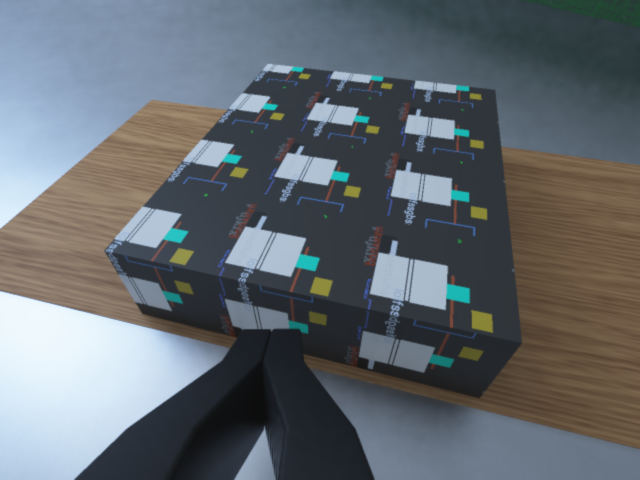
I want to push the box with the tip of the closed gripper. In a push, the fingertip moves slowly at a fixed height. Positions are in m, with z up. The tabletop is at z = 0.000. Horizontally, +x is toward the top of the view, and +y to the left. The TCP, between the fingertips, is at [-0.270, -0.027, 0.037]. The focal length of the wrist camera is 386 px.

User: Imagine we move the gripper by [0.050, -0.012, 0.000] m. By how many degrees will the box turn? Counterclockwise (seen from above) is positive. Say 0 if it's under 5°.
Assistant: 0

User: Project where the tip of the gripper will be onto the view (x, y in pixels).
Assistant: [310, 251]

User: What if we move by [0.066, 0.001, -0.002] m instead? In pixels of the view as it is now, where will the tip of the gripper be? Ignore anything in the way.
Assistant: [283, 229]

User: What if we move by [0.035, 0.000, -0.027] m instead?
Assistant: [283, 314]

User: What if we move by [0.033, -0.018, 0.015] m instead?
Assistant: [323, 259]

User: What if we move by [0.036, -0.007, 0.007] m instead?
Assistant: [295, 267]

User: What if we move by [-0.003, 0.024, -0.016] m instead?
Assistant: [211, 386]
